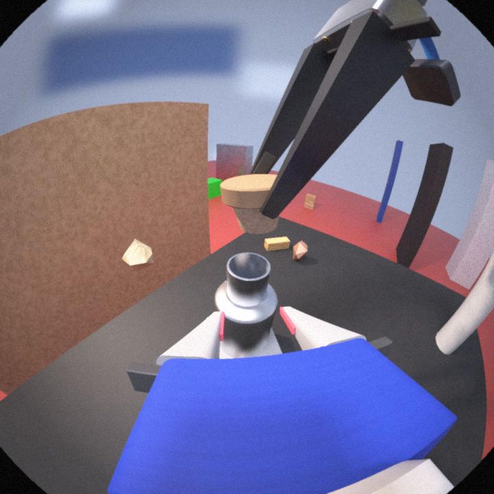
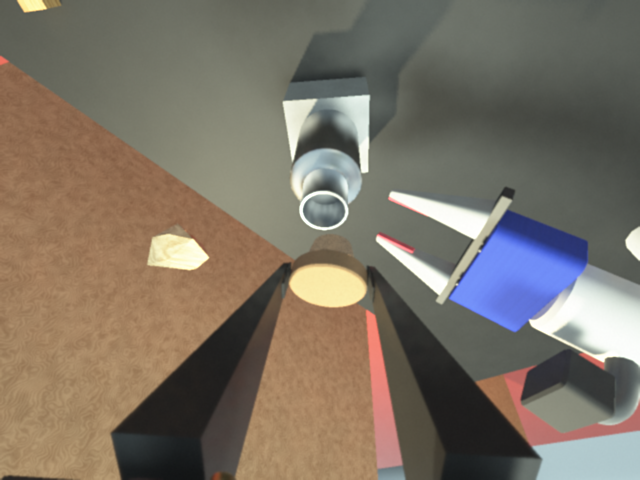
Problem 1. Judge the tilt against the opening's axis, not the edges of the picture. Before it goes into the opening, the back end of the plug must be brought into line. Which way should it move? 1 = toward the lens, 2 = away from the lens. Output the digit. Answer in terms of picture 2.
1
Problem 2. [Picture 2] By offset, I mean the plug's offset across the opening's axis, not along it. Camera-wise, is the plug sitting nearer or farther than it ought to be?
nearer
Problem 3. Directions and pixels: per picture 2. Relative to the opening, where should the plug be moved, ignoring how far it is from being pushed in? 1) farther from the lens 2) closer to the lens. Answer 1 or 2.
1
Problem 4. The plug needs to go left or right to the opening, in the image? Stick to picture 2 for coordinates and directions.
Left
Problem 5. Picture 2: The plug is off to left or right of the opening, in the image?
Right
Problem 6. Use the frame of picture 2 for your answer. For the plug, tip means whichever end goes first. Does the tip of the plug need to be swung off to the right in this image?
No.
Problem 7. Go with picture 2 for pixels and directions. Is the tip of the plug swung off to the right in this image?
Yes.
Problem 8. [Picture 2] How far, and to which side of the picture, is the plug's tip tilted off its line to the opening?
4° to the right
